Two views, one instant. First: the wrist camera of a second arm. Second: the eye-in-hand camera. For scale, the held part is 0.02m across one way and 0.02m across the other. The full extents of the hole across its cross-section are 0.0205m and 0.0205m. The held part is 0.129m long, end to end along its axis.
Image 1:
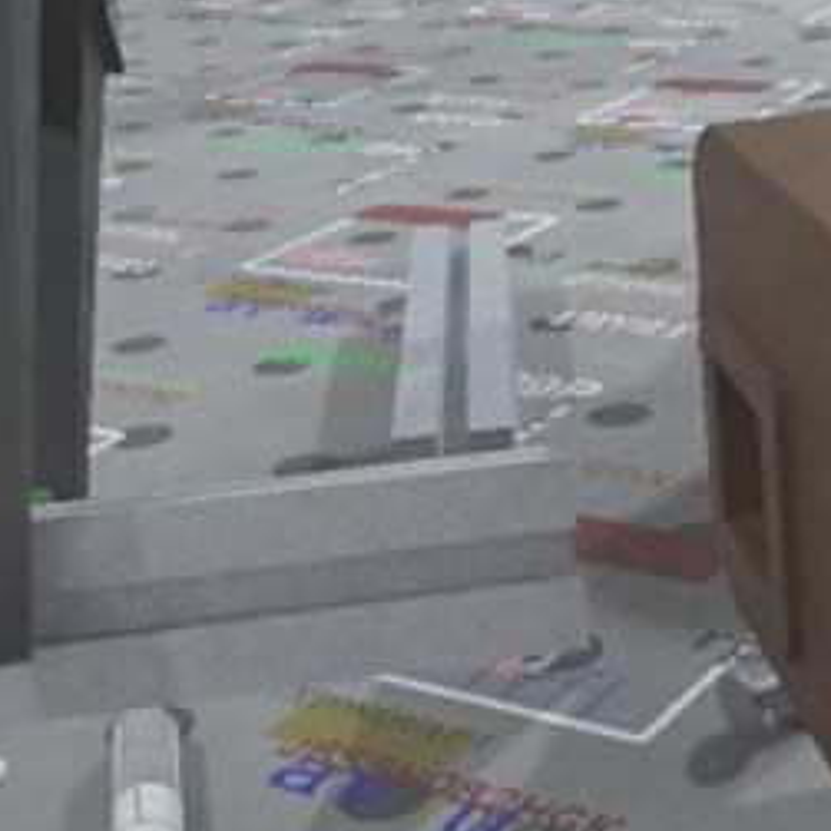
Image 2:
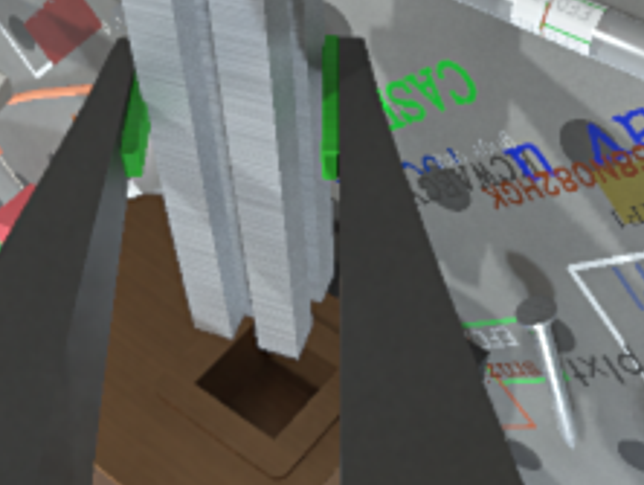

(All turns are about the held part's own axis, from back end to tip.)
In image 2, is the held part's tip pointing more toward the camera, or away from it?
Away
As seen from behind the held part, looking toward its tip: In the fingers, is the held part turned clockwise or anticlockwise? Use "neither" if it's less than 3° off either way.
Clockwise
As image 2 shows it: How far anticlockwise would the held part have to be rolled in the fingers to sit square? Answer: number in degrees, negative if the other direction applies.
19
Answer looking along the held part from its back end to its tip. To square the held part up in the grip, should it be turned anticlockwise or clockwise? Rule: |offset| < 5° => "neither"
Anticlockwise
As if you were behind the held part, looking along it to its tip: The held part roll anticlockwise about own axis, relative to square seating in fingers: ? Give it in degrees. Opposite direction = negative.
-19
